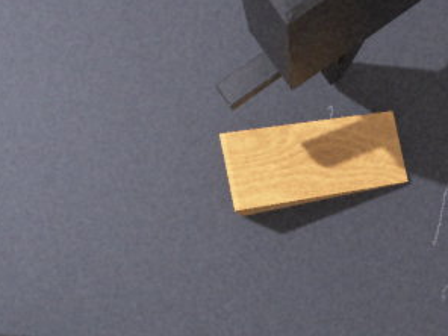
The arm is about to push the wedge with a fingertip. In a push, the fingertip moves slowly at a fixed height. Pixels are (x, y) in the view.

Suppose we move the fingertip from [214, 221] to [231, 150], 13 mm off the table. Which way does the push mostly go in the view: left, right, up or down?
up

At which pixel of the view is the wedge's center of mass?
[294, 165]

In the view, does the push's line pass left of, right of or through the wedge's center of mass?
Left of it

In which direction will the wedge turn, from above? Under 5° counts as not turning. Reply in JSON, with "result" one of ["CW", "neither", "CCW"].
{"result": "CW"}
